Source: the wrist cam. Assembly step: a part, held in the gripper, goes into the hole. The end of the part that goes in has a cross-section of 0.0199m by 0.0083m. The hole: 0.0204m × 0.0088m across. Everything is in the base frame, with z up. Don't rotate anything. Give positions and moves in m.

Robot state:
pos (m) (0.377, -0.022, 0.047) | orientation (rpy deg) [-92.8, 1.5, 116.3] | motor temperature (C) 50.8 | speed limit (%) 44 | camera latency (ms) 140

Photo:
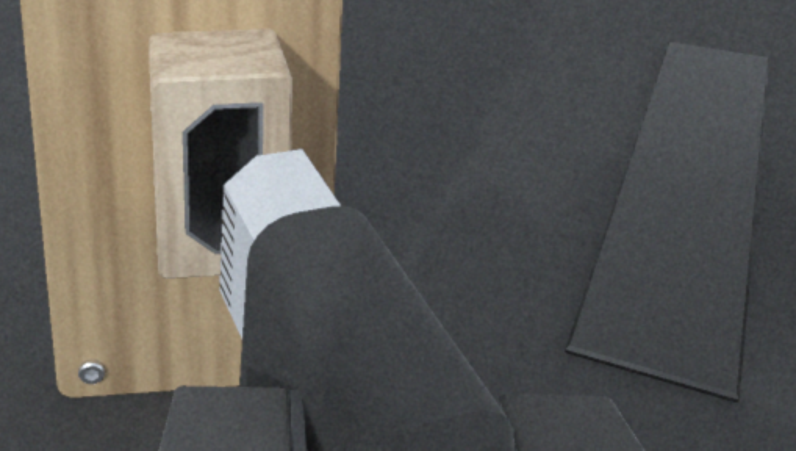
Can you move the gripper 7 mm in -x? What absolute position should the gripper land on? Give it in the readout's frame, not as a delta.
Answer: (0.370, -0.022, 0.047)
